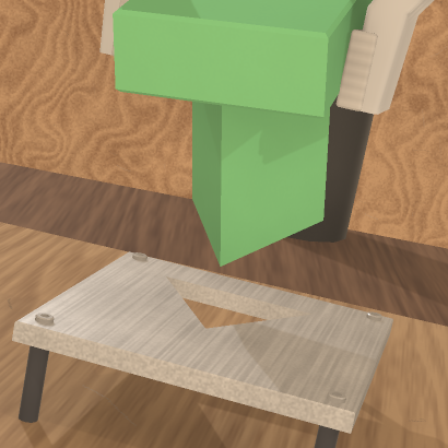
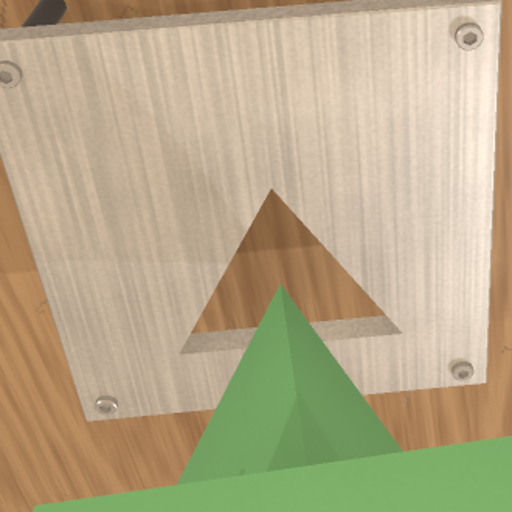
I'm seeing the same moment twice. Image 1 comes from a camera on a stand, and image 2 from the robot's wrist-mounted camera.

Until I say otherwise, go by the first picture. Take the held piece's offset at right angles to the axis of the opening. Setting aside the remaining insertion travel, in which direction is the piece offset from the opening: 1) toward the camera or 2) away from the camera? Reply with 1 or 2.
2

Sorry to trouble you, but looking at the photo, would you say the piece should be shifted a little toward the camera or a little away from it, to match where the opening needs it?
toward

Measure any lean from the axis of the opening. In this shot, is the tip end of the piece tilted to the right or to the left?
It's tilted to the right.

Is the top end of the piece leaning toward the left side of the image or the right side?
Left side

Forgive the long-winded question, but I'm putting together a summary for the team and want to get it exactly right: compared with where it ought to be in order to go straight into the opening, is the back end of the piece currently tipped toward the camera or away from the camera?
Toward

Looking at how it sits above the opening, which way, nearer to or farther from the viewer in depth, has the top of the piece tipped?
Toward the viewer

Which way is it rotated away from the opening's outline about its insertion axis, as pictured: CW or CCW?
CW

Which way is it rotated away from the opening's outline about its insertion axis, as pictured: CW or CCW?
CW

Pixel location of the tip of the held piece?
[245, 227]

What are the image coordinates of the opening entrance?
[228, 305]

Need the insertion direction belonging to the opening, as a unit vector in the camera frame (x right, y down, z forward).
[-0.19, 0.95, 0.25]

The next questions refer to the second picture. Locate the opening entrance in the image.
[285, 296]

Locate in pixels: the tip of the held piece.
[288, 409]

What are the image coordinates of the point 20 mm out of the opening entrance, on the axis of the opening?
[284, 383]

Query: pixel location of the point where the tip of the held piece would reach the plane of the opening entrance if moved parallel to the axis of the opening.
[288, 309]

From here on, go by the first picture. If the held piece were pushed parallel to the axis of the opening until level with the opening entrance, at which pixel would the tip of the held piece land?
[230, 302]

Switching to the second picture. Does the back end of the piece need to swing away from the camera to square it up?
Yes

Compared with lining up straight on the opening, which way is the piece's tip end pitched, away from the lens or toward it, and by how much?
Away from the lens, 18°
